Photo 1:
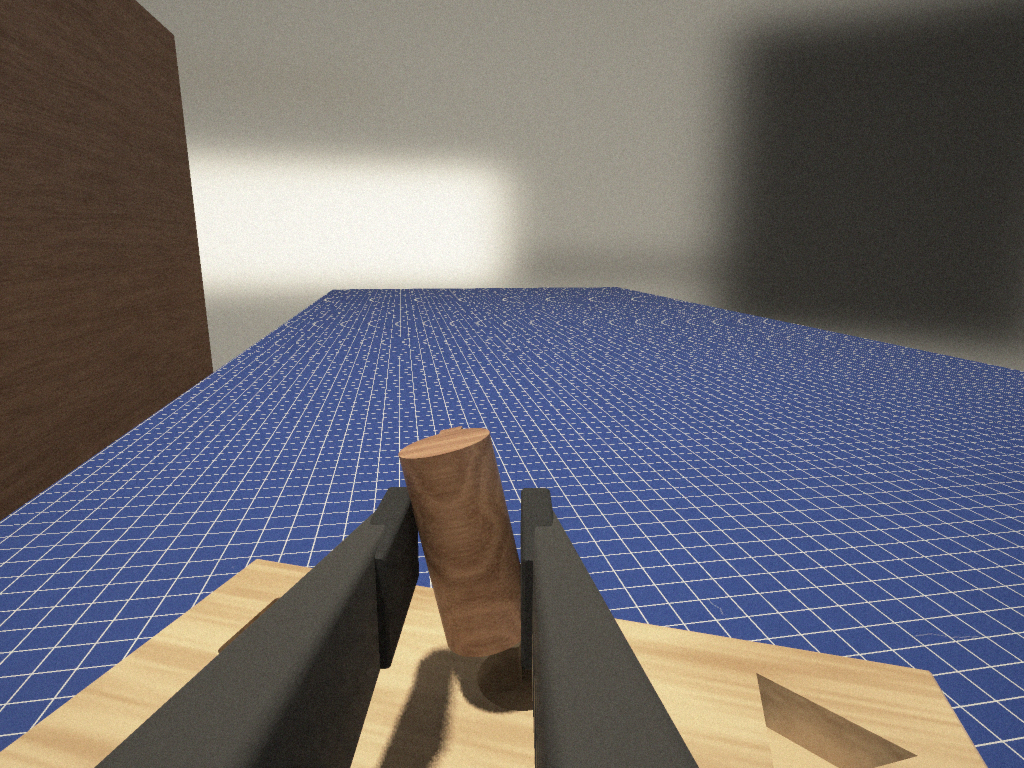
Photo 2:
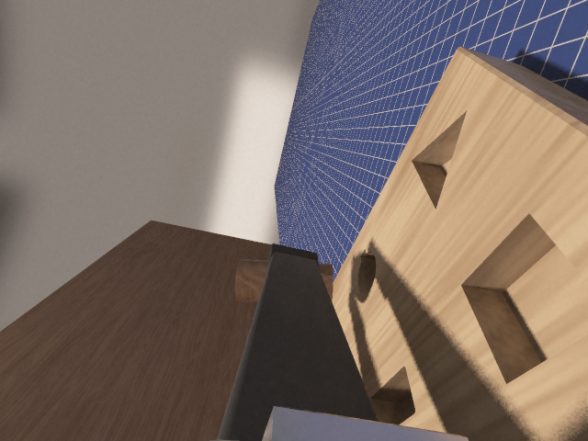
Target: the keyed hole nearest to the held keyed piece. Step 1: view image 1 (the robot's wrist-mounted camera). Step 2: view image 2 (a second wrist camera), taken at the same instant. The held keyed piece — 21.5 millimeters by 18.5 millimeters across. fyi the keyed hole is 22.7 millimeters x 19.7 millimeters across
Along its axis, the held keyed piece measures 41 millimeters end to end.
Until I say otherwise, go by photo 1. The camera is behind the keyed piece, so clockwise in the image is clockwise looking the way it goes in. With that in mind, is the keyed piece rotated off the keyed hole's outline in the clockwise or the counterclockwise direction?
It's rotated off in the counterclockwise direction.
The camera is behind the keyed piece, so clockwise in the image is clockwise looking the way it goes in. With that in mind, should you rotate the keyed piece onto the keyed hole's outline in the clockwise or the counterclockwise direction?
Rotate it in the clockwise direction.
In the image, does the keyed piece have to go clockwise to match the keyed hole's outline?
Yes.
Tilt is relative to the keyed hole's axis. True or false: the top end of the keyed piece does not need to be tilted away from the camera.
True
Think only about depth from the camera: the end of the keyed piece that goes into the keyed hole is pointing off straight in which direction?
Toward the camera
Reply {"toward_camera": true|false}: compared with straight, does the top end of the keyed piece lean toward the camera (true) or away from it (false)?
{"toward_camera": false}
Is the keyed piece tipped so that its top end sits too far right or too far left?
left
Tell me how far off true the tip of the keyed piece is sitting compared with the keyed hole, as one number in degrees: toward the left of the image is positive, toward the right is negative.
-13°
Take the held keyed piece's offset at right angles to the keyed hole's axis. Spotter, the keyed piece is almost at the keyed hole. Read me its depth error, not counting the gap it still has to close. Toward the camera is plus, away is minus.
+4.3 mm
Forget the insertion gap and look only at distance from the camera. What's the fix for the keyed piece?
Move it away from the camera.
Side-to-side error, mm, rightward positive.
-6.8 mm
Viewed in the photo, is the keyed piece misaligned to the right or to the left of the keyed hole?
Left
